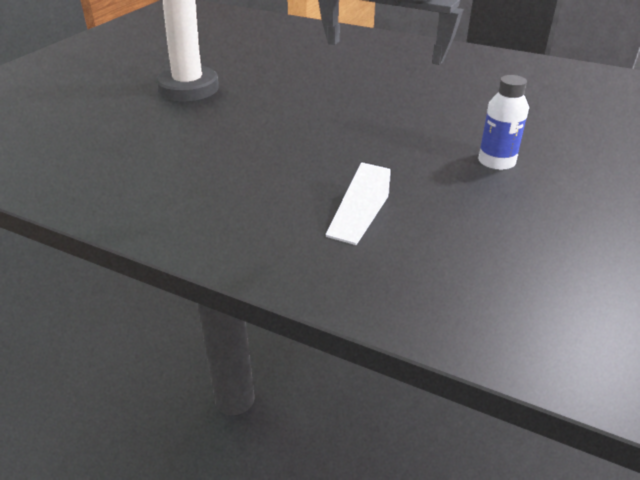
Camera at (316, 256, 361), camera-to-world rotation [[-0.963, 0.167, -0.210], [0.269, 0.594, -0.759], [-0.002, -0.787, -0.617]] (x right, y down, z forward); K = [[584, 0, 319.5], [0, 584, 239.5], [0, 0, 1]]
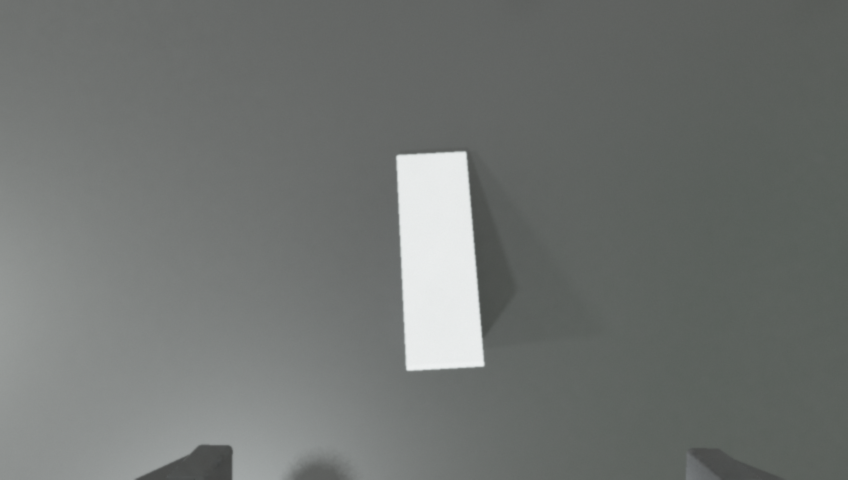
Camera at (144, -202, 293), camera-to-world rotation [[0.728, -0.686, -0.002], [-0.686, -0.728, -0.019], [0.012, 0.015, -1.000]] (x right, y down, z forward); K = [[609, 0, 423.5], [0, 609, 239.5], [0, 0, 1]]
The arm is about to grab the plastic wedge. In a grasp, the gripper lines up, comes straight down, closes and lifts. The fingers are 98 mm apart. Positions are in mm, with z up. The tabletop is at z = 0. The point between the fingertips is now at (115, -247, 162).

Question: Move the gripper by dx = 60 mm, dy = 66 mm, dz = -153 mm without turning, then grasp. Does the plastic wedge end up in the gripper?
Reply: No.

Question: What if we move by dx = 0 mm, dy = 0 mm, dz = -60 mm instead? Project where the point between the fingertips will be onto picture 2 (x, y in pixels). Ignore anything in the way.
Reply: (446, 397)

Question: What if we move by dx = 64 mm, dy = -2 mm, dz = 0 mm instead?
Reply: (681, 278)

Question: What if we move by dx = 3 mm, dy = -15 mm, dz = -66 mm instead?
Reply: (482, 419)

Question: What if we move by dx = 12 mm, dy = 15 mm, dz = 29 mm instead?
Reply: (462, 427)

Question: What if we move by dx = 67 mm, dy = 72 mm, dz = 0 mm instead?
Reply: (458, 14)
